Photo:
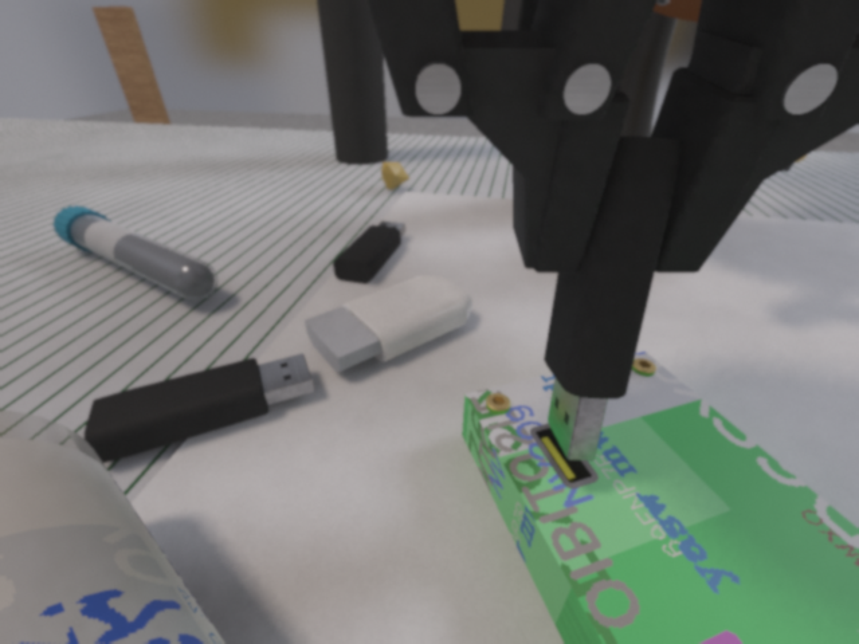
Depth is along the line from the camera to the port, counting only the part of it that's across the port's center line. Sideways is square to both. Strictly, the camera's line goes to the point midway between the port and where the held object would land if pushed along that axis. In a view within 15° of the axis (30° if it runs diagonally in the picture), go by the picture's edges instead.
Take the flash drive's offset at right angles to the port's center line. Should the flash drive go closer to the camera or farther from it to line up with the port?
Farther
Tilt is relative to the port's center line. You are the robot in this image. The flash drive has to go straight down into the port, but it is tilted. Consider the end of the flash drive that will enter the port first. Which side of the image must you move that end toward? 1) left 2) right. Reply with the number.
1
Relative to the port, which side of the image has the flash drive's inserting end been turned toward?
Right
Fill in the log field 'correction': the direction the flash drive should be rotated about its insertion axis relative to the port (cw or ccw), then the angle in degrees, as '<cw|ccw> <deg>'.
ccw 18
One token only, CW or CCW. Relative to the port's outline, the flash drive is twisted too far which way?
CW
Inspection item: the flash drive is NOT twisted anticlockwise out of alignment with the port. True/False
True
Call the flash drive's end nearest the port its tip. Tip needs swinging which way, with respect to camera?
Away from the camera.
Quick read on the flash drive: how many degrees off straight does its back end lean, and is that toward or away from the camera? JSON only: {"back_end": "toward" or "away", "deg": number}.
{"back_end": "away", "deg": 17}
